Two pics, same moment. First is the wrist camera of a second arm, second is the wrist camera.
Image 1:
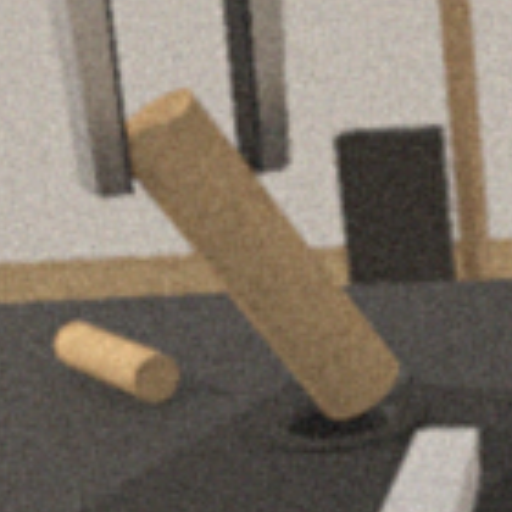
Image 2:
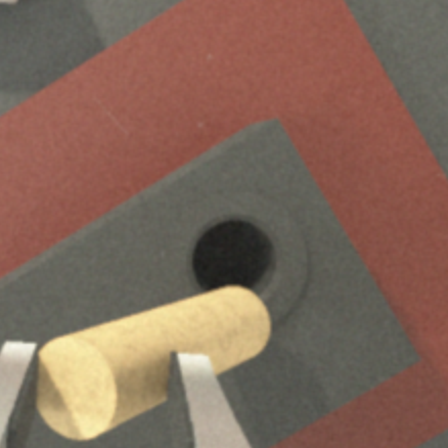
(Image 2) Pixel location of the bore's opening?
(234, 262)
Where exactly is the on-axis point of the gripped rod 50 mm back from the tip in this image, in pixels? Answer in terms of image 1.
(207, 191)
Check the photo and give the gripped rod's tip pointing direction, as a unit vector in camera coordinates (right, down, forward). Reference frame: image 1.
[0.46, 0.67, 0.58]
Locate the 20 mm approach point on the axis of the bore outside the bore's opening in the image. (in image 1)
(326, 323)
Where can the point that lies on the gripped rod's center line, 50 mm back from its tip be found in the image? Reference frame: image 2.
(123, 368)
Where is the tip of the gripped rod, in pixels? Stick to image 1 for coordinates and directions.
(360, 386)
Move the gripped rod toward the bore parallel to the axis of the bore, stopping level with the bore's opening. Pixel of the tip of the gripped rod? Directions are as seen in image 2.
(229, 315)
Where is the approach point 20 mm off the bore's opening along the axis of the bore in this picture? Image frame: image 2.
(247, 275)
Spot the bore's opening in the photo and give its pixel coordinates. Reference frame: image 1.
(337, 417)
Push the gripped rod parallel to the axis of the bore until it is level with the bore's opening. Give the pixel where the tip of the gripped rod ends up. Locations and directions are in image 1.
(366, 433)
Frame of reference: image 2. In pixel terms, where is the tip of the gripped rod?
(235, 323)
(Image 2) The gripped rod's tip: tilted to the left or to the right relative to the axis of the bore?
right
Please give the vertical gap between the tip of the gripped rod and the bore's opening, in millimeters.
9.8 mm
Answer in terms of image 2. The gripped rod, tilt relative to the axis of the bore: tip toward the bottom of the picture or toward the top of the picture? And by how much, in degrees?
down, 1°
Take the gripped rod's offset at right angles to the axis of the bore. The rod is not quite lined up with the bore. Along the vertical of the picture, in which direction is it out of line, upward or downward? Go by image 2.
Downward
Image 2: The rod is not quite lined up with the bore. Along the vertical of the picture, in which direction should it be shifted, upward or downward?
Upward
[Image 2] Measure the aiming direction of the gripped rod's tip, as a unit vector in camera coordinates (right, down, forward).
[0.54, -0.08, 0.84]
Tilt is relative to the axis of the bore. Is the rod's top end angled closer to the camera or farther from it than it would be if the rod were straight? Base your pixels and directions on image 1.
It's angled closer to the camera.
